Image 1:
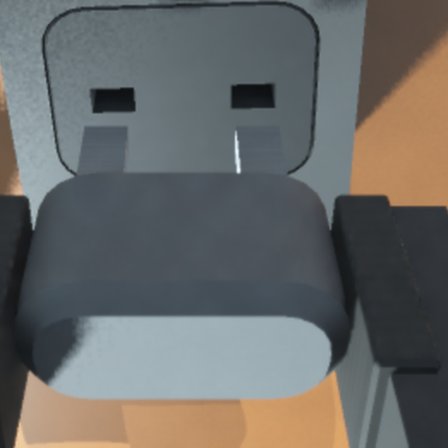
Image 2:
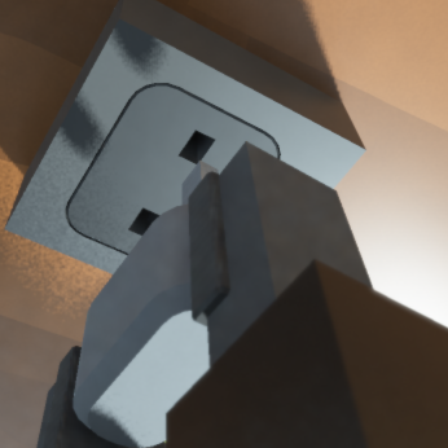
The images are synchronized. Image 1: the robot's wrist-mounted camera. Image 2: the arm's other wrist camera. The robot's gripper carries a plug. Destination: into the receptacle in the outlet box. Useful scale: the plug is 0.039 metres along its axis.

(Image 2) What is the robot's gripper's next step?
Turn the plug 2.0° counterclockwise, as seen from its tail end. Then push it straight in.
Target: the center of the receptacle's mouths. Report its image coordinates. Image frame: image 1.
[182, 98]
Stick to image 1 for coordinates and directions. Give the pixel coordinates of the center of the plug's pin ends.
[181, 135]
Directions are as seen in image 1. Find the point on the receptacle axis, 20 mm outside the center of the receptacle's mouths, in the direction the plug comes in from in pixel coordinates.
[183, 182]
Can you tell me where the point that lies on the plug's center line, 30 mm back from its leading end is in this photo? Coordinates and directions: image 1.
[181, 294]
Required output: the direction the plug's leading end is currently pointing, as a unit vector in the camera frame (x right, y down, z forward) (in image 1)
[0.00, -0.51, 0.86]
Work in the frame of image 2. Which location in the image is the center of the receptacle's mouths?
[169, 186]
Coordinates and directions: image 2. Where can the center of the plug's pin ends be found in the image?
[169, 215]
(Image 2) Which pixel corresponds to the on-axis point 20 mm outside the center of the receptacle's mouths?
[168, 250]
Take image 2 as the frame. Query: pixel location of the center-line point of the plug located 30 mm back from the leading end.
[167, 335]
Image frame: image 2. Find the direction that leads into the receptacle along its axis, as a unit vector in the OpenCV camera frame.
[0.00, -0.51, 0.86]
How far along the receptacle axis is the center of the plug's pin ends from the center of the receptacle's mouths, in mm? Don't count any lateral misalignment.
9.3 mm
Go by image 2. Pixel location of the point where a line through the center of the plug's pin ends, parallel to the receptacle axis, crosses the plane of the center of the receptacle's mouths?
[169, 187]
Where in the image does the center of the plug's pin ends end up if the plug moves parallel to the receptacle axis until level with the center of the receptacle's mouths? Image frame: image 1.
[181, 98]
